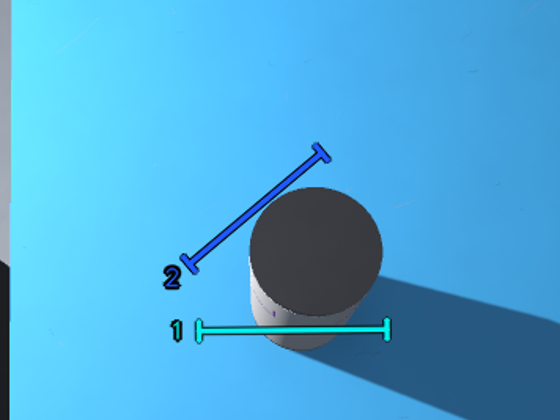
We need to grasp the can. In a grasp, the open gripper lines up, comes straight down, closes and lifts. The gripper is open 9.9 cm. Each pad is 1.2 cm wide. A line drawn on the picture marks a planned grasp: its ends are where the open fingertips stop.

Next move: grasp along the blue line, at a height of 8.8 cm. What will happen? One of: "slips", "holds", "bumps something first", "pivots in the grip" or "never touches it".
never touches it
